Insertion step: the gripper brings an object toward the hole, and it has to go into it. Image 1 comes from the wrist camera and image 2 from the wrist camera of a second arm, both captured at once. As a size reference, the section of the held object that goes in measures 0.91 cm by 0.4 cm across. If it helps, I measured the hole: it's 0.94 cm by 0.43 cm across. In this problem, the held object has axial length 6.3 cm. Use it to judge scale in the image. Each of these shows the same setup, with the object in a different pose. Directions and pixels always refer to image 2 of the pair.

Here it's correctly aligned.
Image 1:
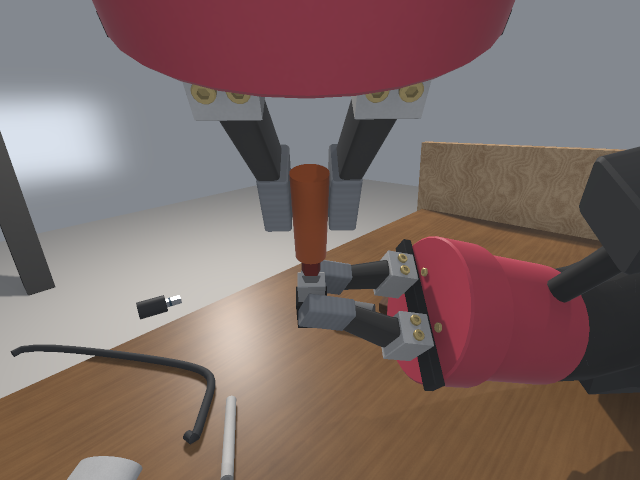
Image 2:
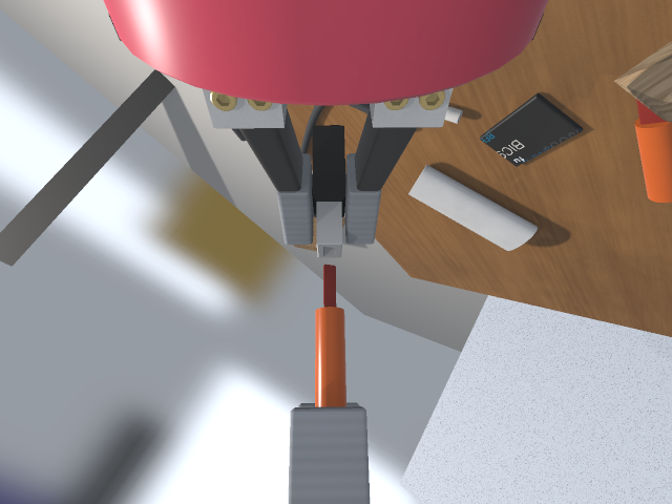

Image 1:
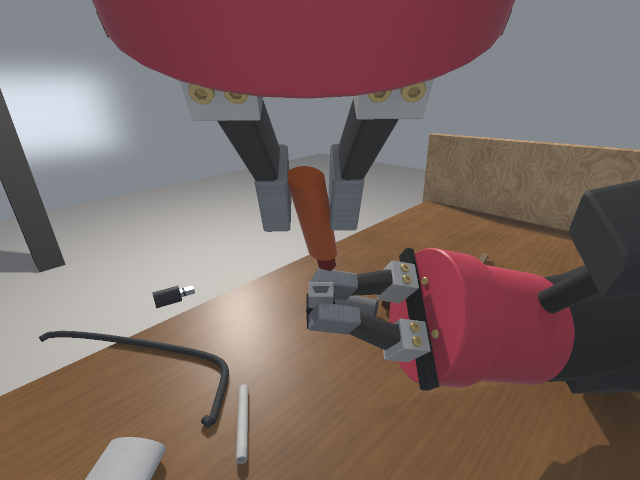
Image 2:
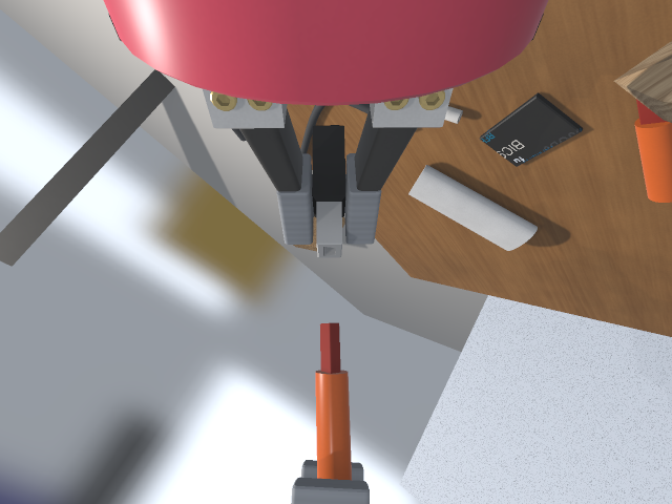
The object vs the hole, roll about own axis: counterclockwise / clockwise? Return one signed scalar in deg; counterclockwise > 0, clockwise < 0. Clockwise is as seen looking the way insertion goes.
-20
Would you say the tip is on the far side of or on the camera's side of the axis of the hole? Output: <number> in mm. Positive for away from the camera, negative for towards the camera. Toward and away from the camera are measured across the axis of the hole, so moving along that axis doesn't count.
-2.2
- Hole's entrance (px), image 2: [329, 251]

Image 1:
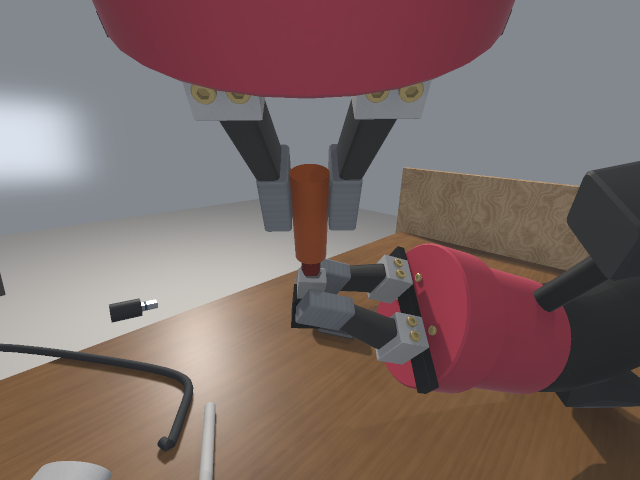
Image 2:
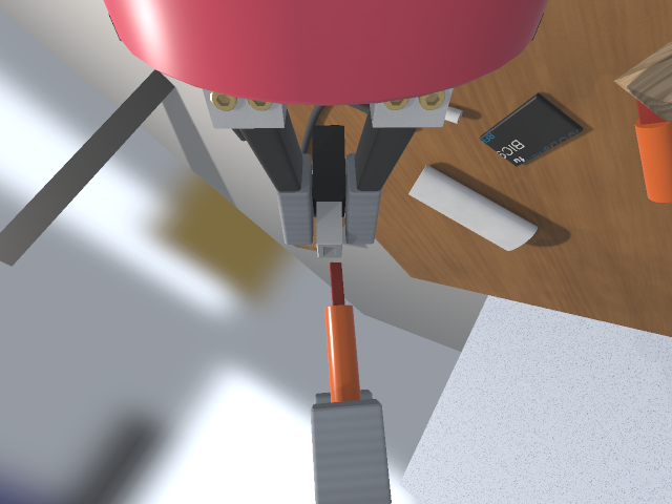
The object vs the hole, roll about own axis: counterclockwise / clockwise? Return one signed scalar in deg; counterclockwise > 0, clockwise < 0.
0
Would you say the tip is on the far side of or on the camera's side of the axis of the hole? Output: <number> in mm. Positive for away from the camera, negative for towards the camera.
1.1
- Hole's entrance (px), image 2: [329, 251]

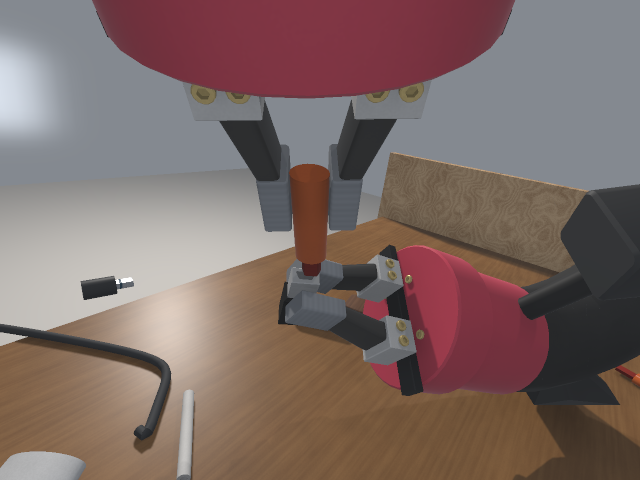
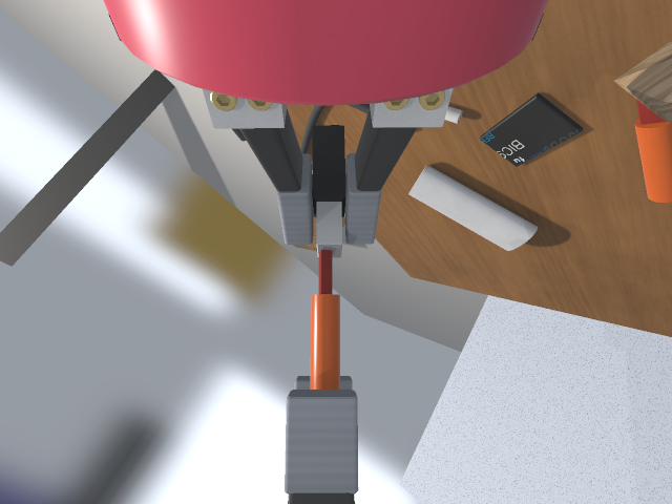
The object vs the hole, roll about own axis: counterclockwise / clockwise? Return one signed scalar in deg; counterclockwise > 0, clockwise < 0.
-6
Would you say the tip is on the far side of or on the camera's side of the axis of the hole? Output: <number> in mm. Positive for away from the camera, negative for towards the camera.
-2.5
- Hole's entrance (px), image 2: [329, 251]

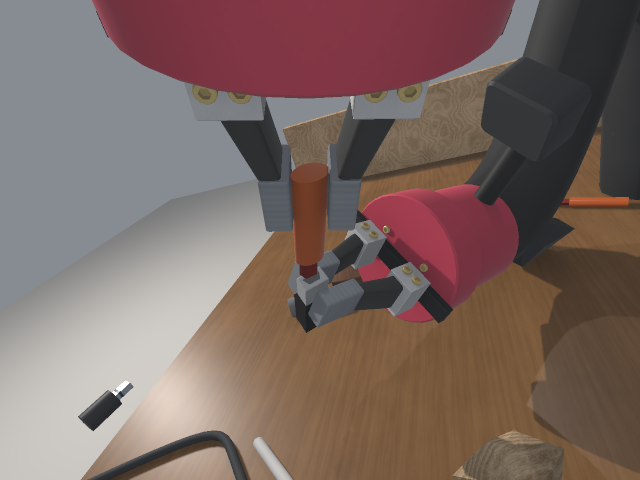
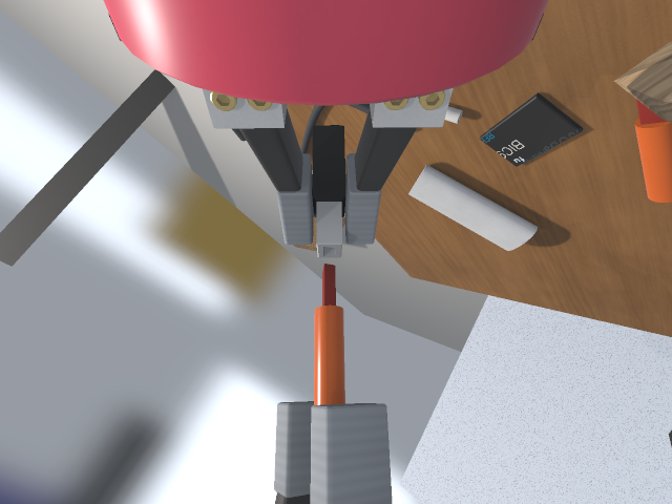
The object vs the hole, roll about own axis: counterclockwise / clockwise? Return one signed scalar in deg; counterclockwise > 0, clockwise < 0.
-5
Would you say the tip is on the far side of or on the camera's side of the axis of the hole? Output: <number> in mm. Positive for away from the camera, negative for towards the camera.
1.5
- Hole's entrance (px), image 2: [329, 251]
